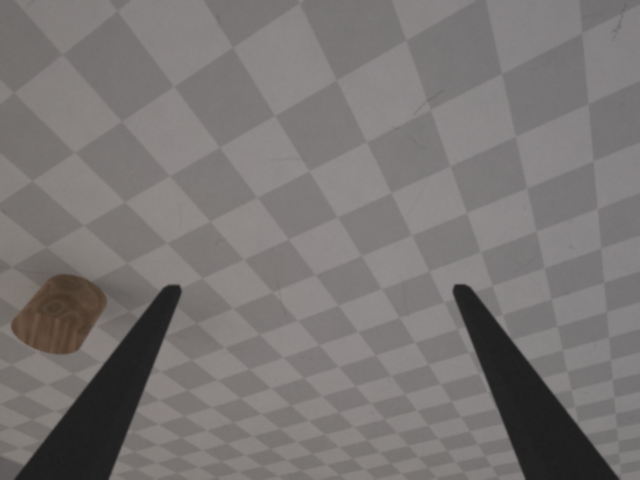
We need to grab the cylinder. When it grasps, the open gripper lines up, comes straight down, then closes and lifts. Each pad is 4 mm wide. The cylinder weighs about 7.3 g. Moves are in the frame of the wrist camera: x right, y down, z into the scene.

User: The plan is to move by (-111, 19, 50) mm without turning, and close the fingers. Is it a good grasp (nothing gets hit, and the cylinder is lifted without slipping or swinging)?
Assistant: Yes
